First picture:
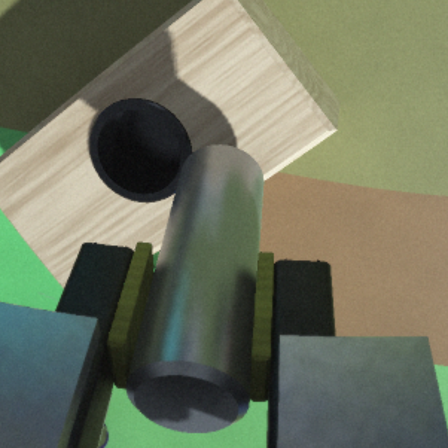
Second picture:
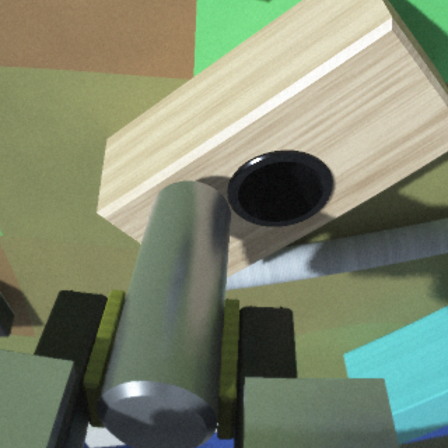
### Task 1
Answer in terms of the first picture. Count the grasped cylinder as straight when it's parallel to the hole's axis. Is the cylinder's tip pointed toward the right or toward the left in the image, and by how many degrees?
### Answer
Toward the left, 5°

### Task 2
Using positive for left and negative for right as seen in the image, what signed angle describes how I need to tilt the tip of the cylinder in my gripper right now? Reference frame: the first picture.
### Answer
-5°

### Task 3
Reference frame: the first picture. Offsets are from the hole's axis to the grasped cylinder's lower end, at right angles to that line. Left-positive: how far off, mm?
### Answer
-19.0 mm

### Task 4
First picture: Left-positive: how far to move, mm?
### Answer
19.0 mm

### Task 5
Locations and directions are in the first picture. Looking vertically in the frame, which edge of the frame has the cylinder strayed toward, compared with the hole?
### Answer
The bottom edge

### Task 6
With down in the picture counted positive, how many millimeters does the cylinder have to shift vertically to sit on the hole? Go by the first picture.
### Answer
-2.0 mm

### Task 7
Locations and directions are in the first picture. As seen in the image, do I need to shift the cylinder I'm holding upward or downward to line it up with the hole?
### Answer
upward

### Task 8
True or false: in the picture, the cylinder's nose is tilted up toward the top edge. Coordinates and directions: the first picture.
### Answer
True
